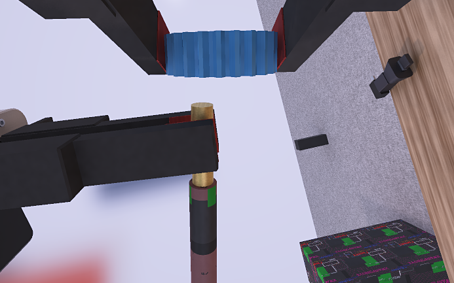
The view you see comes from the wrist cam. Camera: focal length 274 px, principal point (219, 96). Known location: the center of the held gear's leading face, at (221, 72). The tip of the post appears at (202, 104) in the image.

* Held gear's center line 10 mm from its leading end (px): (221, 52)
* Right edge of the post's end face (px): (213, 104)
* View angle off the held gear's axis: 85°
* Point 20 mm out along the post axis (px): (201, 66)
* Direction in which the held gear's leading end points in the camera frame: [0.02, 0.99, 0.17]
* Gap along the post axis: 17.1 mm
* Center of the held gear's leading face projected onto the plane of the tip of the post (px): (221, 104)
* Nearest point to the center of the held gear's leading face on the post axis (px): (201, 72)
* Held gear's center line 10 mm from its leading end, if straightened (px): (221, 52)
